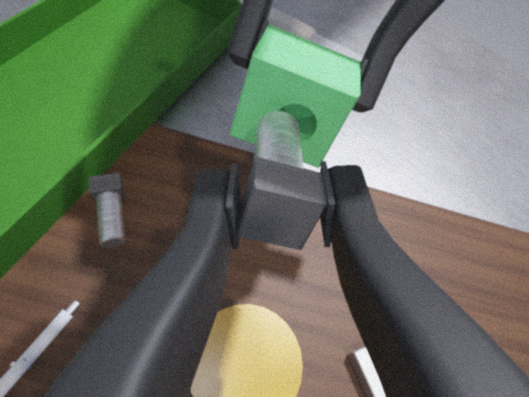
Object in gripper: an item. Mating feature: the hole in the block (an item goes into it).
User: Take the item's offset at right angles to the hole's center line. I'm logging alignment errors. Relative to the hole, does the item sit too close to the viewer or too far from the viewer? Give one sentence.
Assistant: It sits too far from the viewer.
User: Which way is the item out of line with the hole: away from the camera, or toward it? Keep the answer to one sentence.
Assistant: It is out of line away from the camera.
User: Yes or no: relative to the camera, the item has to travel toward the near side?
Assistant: Yes
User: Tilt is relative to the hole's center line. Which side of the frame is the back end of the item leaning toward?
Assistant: Right
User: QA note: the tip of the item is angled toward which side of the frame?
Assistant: Left
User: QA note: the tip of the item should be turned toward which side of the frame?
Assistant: Right
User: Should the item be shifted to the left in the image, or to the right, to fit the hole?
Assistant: It should be shifted to the right.
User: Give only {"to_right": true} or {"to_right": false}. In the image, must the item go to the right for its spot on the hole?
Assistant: {"to_right": true}
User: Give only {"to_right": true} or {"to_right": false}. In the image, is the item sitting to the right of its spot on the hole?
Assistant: {"to_right": false}
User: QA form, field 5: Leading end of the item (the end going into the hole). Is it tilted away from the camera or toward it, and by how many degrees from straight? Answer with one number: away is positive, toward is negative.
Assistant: 4°
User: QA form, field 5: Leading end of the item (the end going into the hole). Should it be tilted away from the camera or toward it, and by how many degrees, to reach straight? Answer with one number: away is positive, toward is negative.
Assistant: -4°
